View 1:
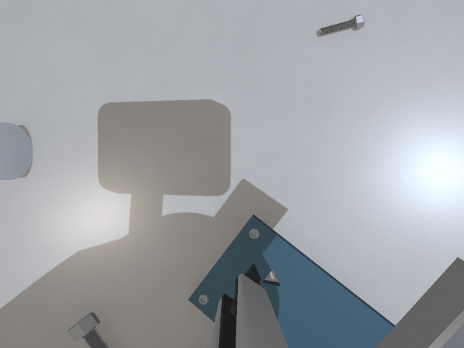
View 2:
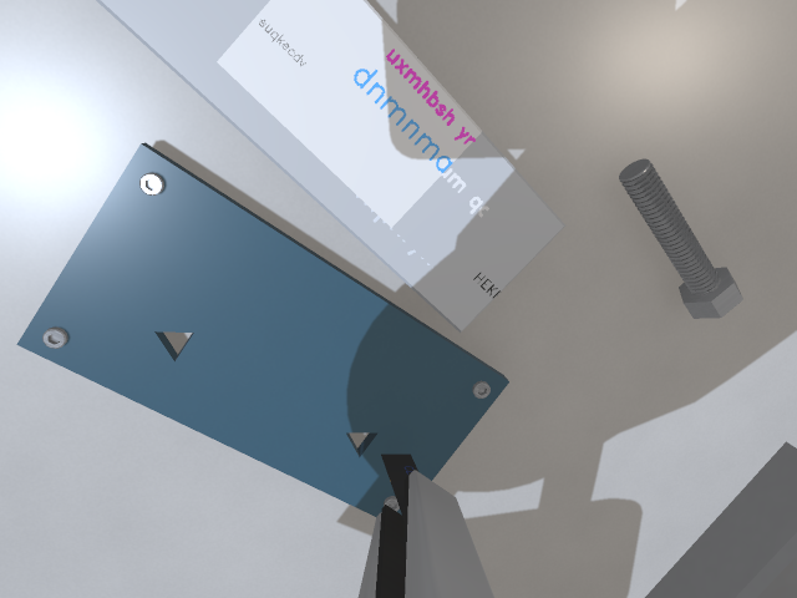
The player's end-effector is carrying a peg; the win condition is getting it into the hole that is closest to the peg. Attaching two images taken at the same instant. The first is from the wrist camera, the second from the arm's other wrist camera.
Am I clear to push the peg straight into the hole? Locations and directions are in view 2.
No. Swing the peg's back end 6° away from the camera, pivoting on its tip. Shift the peg 6.5 mm left and 5.6 mm toward the camera. Then slide it straight in.
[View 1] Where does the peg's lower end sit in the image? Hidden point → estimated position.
(252, 272)
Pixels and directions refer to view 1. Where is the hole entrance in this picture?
(271, 279)
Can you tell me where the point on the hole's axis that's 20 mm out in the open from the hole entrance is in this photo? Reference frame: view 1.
(266, 298)
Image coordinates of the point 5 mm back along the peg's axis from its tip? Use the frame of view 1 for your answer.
(250, 277)
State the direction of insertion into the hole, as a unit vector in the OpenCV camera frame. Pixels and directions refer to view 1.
[0.22, -0.04, 0.98]
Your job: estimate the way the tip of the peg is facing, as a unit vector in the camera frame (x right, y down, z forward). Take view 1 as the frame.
[0.22, -0.14, 0.97]
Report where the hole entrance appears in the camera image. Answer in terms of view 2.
(361, 441)
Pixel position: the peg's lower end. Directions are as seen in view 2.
(394, 461)
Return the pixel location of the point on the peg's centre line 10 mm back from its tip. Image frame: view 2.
(403, 482)
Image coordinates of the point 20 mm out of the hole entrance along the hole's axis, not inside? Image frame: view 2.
(373, 492)
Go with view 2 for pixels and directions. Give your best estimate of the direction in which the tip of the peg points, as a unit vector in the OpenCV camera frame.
[-0.20, -0.21, 0.96]
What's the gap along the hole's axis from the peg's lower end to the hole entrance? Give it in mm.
4.3 mm
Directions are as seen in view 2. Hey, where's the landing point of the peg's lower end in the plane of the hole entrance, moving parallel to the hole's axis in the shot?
(391, 451)
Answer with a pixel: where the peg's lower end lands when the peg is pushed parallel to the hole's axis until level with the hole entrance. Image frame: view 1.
(254, 268)
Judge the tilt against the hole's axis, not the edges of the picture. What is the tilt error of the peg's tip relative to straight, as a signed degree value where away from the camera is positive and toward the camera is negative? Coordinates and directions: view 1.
-6°
